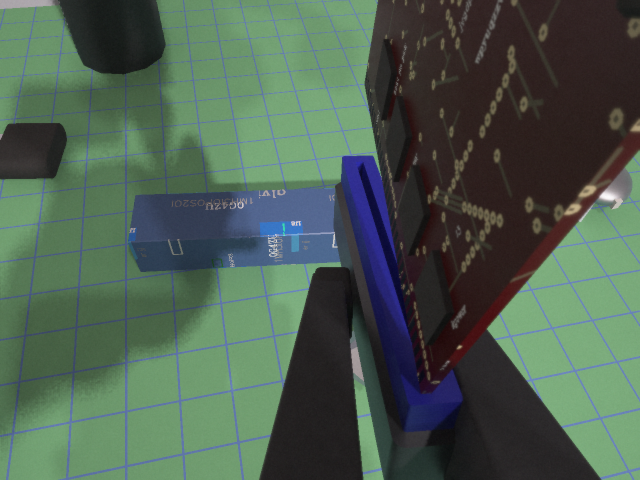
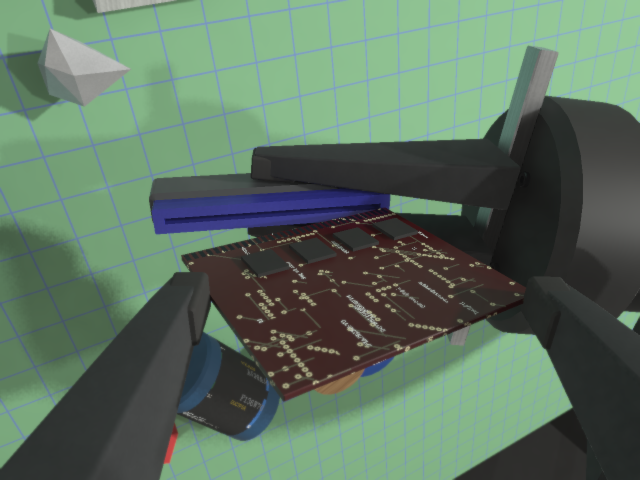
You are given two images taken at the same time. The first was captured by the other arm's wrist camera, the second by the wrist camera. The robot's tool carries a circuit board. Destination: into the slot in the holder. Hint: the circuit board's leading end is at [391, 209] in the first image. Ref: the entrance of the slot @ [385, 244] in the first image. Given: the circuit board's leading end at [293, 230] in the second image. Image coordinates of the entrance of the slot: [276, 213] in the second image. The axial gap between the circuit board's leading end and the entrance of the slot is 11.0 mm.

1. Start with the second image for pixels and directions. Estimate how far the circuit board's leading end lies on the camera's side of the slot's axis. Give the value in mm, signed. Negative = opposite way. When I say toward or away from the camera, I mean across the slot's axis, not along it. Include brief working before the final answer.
The second image: leading end at [293, 230], slot at [276, 213]
The first image: leading end at [391, 209], slot at [385, 244]
Let g be the gap along the axis, d the offset away from the second image's camera, and s the offset to the right in the second image
s ≈ 3.1 mm
In the second image it looks 6.3 mm out along the axis: 0.43 g + 0.9 d - 0.02 s = 6.3
In the first image it looks 6.5 mm out along the axis: 0.79 g - 0.33 d - 0.52 s = 6.5
Solving: g = 11.0 mm, d = 1.8 mm
Answer: -1.8
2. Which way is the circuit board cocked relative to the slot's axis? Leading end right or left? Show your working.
Leading end at [293, 230]
50 mm back along its center line: [402, 318]
If it were straight, that would be at [332, 337]
The difference has a component of 73.8 px right
At about 4.66 px/mm, that's 73.8 / 4.66 = 15.8 mm
Its tail end leans asin(15.8 / 50) = 18° that way, so its leading end points left
Answer: left
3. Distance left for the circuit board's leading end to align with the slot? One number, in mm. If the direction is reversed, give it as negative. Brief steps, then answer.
Leading end at [293, 230], slot at [276, 213]
Gap along the axis ≈ 11.0 mm
Pushed straight in, it lands at [287, 215]
Its miss has a component of 9.9 px right
Scale that way ≈ 3.22 px/mm
Offset = 9.9 / 3.22 = 3.1 mm
Answer: 3.1
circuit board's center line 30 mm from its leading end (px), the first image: [431, 73]
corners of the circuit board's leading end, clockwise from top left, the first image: [364, 88], [372, 88], [429, 385], [419, 385]
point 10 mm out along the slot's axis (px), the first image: [391, 203]
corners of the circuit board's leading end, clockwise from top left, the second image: [185, 253], [381, 207], [381, 212], [186, 259]
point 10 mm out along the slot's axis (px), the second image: [281, 227]
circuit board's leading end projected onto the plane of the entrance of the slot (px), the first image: [385, 256]
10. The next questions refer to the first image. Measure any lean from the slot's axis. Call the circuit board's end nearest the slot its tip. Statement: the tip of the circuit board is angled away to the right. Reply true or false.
false
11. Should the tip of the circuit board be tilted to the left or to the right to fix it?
The tip should be tilted to the right.
